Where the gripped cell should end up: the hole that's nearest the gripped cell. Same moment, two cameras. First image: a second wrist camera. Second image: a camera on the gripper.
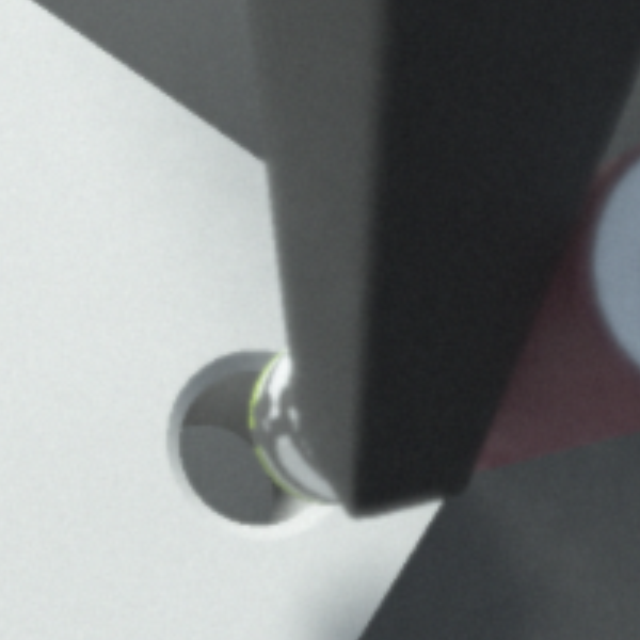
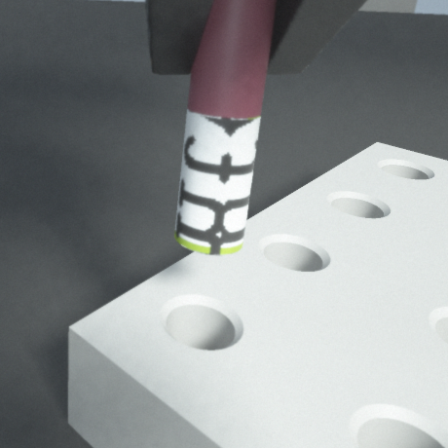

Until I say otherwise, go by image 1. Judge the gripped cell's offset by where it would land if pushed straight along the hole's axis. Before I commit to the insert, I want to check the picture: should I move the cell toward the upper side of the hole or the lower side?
Move it toward the upper side in the picture.

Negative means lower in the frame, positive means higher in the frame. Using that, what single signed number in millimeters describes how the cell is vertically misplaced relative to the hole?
-2.1 mm

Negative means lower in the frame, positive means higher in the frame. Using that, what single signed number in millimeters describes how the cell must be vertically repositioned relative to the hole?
+2.1 mm

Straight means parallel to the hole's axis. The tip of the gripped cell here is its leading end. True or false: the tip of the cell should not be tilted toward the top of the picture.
True

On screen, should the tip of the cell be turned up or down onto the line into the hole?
down
